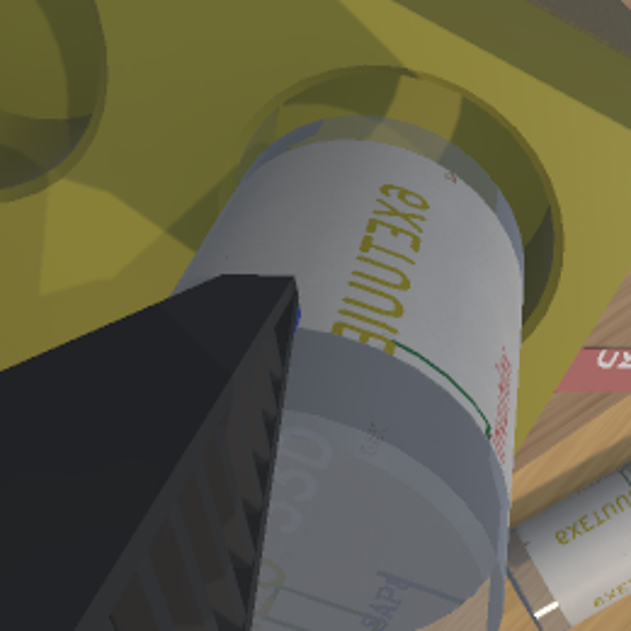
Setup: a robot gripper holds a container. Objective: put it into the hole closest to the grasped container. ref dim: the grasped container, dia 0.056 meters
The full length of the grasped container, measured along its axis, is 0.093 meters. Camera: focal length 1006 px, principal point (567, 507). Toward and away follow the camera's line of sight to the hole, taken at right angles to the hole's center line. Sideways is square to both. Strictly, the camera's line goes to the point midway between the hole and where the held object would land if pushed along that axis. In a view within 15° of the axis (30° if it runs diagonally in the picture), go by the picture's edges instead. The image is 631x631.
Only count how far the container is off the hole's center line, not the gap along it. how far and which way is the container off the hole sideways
1.8 mm left
